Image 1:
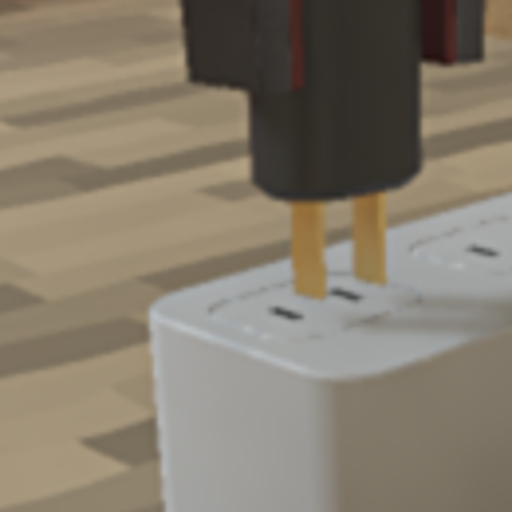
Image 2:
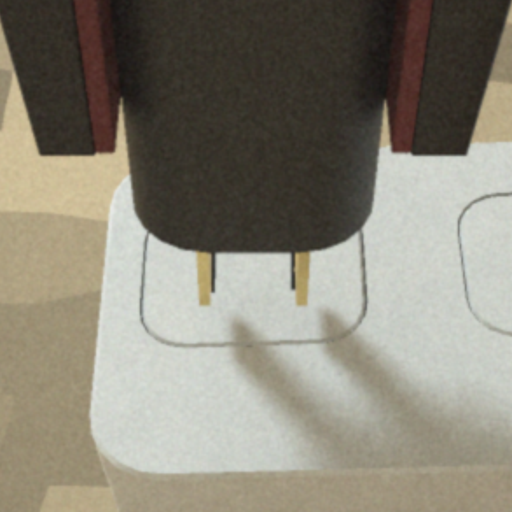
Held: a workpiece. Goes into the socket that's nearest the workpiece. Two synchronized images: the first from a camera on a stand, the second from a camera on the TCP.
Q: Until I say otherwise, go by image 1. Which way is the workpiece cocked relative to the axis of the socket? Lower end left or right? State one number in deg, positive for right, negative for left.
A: -1.3
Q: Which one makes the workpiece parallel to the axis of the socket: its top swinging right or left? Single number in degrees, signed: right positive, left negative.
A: -1.3
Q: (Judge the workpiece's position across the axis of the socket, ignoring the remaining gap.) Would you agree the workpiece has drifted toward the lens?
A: Yes
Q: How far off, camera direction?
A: 4 mm too close to the camera.
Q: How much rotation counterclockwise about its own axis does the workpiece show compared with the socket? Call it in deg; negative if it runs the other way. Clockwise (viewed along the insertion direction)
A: 0.3
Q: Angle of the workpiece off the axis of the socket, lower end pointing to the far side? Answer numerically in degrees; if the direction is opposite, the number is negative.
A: -3.9
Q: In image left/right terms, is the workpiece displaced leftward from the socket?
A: No
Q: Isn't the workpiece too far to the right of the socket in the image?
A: Yes
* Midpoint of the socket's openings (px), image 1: (316, 304)
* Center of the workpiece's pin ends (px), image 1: (340, 290)
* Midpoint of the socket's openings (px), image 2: (253, 270)
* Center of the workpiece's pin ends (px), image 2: (253, 289)
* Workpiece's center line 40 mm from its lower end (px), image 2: (253, 55)
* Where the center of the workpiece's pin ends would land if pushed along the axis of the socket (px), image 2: (254, 305)
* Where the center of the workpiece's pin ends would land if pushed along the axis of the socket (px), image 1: (341, 311)
